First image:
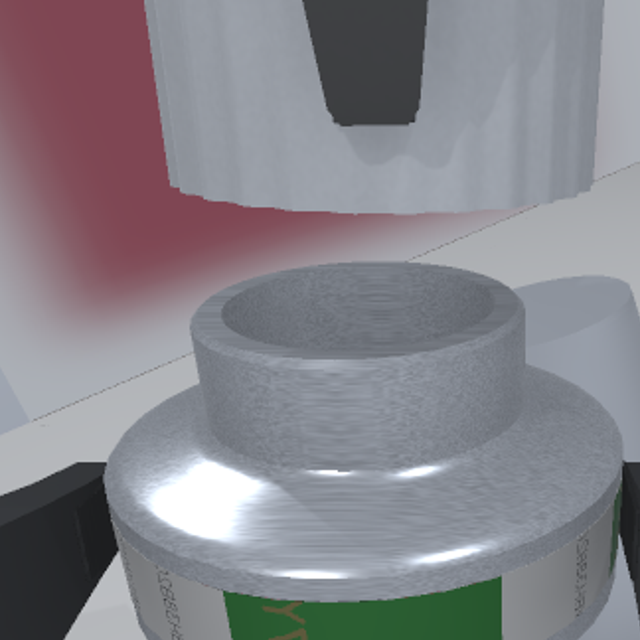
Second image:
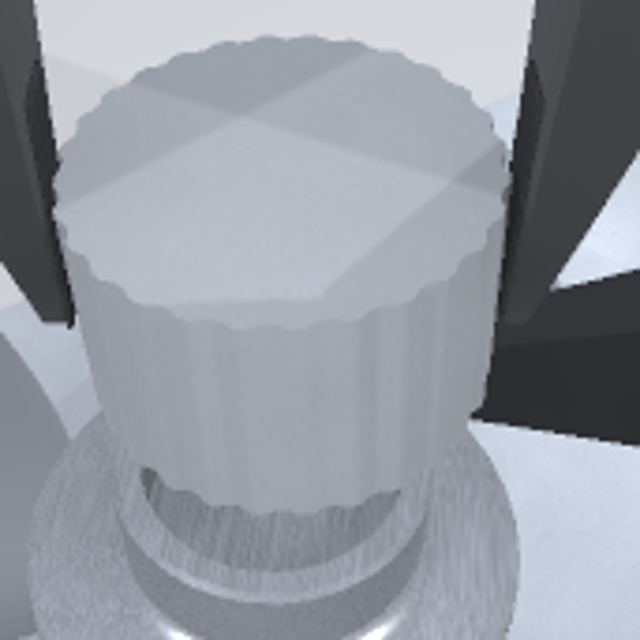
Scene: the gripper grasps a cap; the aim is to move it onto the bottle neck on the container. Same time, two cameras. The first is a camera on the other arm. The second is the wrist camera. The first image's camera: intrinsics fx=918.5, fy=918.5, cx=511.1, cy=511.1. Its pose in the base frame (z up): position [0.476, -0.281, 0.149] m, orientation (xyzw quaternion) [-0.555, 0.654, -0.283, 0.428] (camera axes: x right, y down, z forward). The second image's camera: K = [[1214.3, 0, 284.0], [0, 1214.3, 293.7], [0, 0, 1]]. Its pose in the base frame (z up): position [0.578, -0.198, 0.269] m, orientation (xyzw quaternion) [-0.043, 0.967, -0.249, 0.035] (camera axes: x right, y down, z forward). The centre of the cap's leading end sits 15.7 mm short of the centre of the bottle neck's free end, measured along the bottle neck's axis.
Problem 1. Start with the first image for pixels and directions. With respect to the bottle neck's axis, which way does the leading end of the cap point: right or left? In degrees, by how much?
2 deg left

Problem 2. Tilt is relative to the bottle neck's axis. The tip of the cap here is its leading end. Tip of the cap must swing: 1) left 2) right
2

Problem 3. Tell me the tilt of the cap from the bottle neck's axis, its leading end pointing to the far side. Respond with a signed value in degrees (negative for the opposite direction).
-2

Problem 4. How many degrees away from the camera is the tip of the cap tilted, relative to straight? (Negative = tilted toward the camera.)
-2°

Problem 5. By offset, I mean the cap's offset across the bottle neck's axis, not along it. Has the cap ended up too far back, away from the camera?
No

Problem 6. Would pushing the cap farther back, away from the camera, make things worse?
No
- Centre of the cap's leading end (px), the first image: [386, 178]
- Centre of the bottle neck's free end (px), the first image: [360, 303]
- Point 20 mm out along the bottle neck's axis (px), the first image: [346, 136]
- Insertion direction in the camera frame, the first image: [0.00, 0.87, 0.50]
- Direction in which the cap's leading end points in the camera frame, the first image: [-0.02, 0.89, 0.46]
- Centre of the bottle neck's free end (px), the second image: [272, 454]
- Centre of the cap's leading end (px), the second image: [290, 351]
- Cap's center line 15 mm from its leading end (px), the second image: [285, 263]
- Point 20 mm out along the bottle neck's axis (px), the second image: [271, 355]
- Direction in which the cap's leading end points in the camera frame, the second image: [0.04, 0.70, 0.71]
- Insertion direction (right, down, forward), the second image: [0.00, 0.68, 0.73]
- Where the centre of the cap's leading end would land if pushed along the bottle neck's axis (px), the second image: [290, 427]
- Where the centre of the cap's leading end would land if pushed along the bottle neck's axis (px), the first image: [395, 307]

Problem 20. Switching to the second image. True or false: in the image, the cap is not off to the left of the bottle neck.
True
